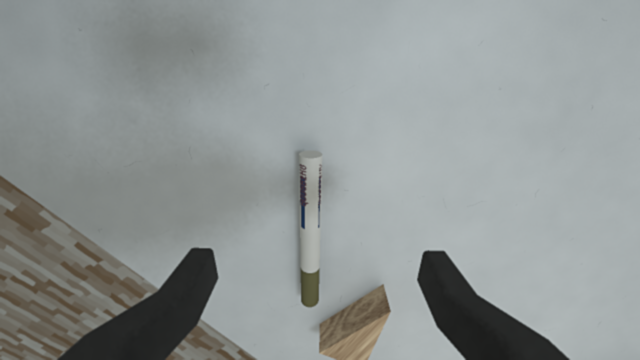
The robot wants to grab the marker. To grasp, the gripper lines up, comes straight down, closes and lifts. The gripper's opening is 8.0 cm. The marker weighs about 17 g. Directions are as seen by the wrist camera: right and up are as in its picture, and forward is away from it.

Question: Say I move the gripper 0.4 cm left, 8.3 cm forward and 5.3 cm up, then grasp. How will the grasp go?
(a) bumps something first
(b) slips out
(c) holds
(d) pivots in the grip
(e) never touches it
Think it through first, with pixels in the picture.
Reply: Open fingertips: (254, 151) and (369, 152)
Their height above the table: 0.5 cm
Way in: clear.
The fingers overlap it by 1.1 cm from their tips.
Width at the pads: 1.5 cm
Once gripped, the pads press on it head-on.
Weight: about 17 g
Center of mass: (310, 237), 6.8 cm horizontally from the middle of where it's gripped
The pads can hold that.
Answer: c

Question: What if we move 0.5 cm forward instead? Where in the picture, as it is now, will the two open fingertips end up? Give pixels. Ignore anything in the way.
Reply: (220, 261) and (415, 263)

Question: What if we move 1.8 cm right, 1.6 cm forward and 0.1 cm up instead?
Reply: (269, 252) and (446, 253)

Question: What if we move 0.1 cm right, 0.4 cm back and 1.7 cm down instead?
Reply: (213, 312) and (424, 314)

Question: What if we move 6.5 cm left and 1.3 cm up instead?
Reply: (51, 232) and (255, 234)

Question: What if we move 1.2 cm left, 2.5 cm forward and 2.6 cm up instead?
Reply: (212, 195) and (377, 196)

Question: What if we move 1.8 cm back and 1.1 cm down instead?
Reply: (194, 316) and (439, 318)

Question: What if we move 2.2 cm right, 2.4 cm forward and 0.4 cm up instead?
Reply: (281, 241) and (447, 243)

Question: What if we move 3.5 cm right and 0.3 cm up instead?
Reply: (304, 256) and (507, 258)
